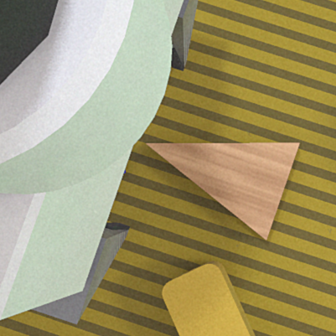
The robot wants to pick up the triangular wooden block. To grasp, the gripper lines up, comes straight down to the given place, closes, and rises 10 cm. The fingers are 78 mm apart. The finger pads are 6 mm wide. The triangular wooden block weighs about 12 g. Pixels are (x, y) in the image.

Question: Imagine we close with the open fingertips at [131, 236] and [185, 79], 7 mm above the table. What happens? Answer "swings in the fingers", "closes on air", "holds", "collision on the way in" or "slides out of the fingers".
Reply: holds
